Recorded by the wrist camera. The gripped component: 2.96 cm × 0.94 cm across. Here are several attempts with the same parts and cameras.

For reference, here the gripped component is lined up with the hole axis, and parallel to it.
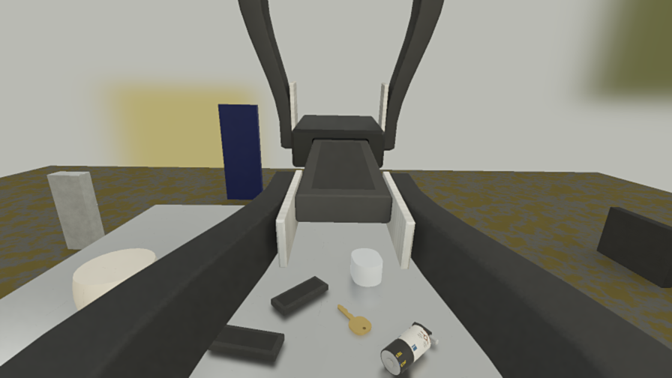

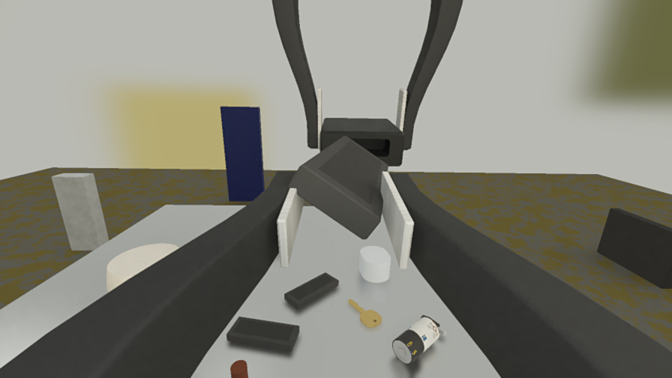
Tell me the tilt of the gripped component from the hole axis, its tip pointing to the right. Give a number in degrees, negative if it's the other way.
11
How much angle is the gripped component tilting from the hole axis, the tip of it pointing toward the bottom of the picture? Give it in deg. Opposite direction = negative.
4
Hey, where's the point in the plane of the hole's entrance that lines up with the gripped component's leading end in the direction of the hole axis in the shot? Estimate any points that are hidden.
[359, 148]
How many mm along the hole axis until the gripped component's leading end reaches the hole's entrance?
Hard to tell from nearly end-on: about 14 to 33 mm. A side view would help.

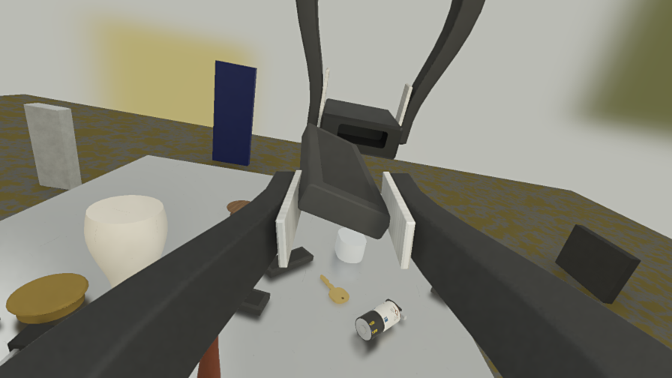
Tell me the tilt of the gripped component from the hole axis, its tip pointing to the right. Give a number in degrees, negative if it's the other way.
-6
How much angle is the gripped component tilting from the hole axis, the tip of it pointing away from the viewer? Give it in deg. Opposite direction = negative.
-1
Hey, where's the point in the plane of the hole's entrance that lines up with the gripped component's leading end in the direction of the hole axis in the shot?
[331, 129]
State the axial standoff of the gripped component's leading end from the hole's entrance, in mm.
25.7 mm

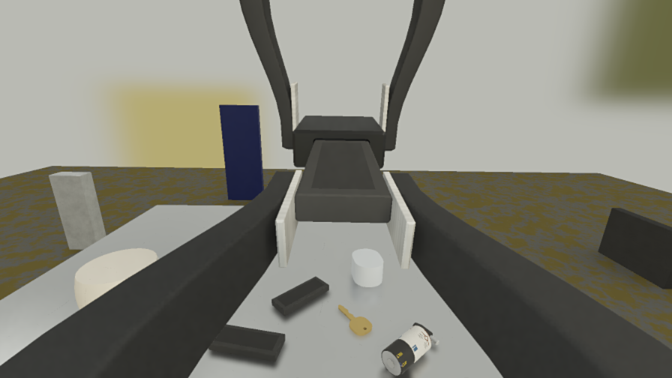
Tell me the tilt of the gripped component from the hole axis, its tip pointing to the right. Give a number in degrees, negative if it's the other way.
0
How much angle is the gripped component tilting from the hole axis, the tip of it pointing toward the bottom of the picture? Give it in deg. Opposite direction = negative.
0
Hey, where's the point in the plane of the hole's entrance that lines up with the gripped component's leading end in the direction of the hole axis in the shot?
[341, 148]
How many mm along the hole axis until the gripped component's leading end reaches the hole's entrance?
Hard to tell from nearly end-on: about 0 to 14 mm. A side view would help.
